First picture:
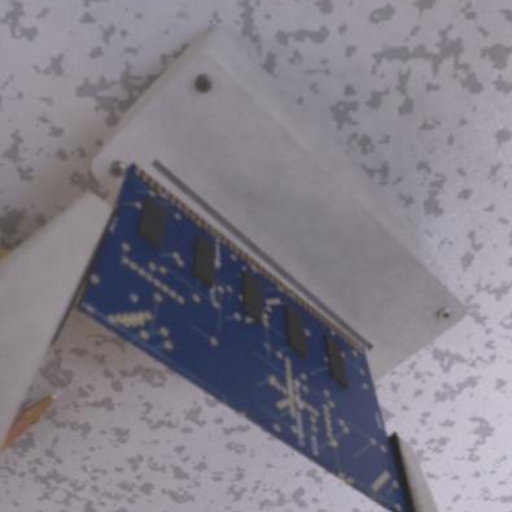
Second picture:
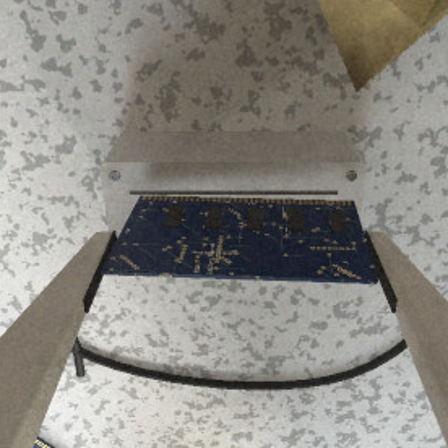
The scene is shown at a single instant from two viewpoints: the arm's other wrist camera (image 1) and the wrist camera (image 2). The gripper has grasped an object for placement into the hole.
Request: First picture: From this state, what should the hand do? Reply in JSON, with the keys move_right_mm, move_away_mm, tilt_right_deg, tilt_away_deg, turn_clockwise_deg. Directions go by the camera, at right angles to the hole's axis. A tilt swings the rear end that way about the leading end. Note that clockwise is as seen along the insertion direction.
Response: {"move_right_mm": 3.4, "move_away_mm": 3.2, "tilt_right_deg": -3, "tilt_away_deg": -2, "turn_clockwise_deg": 0}
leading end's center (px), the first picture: (258, 266)
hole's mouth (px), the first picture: (272, 263)
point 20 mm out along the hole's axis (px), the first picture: (272, 309)
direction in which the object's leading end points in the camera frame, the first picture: [-0.09, -0.49, 0.87]
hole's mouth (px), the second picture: (233, 192)
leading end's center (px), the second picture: (246, 199)
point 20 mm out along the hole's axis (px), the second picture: (233, 217)
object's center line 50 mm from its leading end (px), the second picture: (237, 276)
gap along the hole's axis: 6.4 mm
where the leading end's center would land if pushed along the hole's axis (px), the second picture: (245, 192)
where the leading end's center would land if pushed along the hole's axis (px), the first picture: (259, 253)
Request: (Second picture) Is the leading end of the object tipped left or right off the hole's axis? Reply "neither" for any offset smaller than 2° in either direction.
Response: right
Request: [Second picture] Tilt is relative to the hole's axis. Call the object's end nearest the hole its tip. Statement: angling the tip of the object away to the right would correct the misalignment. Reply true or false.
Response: false
